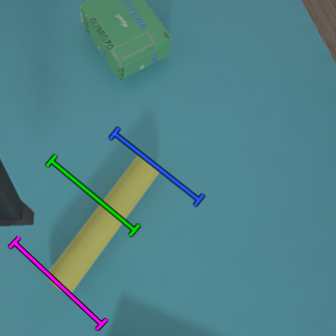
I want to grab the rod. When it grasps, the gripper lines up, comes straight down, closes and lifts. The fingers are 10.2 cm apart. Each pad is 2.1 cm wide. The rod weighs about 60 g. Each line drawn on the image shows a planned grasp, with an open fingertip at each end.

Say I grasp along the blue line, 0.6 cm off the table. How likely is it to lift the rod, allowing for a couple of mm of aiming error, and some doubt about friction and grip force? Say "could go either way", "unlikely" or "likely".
likely
